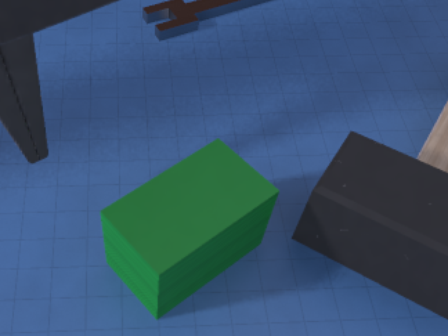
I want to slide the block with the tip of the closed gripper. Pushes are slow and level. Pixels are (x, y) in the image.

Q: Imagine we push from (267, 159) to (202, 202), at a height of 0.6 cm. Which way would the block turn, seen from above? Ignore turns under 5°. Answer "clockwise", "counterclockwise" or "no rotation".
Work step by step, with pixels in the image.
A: In the image, it goes mostly left.
The center of mass is at (187, 228). Projected to the push's height, it's at (185, 248).
The push's line passes above the center of mass.
Pushing left, above the center of mass, turns it counterclockwise.
Answer: counterclockwise
